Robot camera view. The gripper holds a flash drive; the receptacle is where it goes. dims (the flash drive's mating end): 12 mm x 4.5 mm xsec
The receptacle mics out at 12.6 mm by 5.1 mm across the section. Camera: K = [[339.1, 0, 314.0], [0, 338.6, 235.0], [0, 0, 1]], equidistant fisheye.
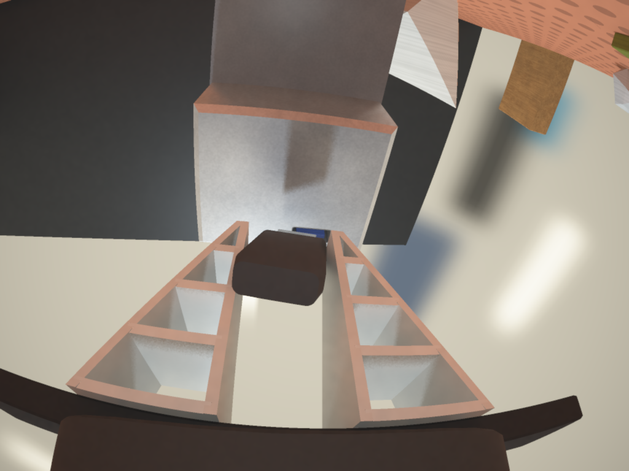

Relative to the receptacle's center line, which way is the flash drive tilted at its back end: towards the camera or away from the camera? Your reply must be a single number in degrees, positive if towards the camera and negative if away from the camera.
30
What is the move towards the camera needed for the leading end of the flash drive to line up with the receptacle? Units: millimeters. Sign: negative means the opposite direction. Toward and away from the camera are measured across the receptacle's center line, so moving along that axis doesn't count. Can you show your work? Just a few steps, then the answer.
Tip at (296, 238), receptacle at (310, 234)
Gap along the axis ≈ 5.9 mm
Pushed straight in, it lands at (296, 227)
Its miss has a component of 8.6 px towards the camera
Scale that way ≈ 2.36 px/mm
Offset = 8.6 / 2.36 = 3.6 mm
So: -3.6
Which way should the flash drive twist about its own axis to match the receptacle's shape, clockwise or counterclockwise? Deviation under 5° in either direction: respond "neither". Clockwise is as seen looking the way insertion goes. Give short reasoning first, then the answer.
Across its tip, its midline runs from (277, 235) to (315, 241)
Matched to the receptacle, that would run from (277, 235) to (315, 241)
So it's rolled about 0°
So: neither
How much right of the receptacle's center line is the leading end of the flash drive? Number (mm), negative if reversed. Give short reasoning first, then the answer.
Tip at (296, 238), receptacle at (310, 234)
Gap along the axis ≈ 5.9 mm
Pushed straight in, it lands at (296, 227)
Its miss has a component of 14.4 px left
Scale that way ≈ 3.04 px/mm
Offset = 14.4 / 3.04 = 4.7 mm
So: -4.7
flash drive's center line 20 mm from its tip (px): (289, 253)
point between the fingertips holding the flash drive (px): (287, 243)
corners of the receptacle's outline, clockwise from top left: (292, 227), (330, 230), (328, 242), (291, 239)
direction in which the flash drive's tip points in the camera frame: [0.04, -0.18, 0.98]
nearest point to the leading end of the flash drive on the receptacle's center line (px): (311, 246)
